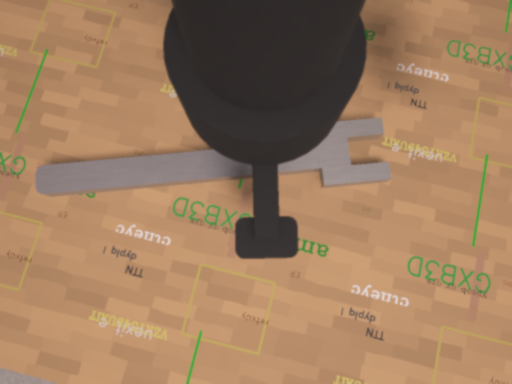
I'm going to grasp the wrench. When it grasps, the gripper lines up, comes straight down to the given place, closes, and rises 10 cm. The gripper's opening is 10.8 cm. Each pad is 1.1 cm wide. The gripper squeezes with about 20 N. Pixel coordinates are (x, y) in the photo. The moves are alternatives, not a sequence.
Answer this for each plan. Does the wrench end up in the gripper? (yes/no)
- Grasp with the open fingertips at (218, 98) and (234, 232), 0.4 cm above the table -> yes
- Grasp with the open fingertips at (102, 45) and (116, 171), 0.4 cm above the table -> no
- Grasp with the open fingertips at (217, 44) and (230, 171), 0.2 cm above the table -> no
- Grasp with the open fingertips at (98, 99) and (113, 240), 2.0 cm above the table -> no
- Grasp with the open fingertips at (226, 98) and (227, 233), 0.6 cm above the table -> yes
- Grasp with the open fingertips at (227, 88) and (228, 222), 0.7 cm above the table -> yes
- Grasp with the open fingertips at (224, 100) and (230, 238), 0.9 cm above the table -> yes
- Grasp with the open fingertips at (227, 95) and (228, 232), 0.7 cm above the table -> yes
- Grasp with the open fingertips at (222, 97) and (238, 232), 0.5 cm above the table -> yes
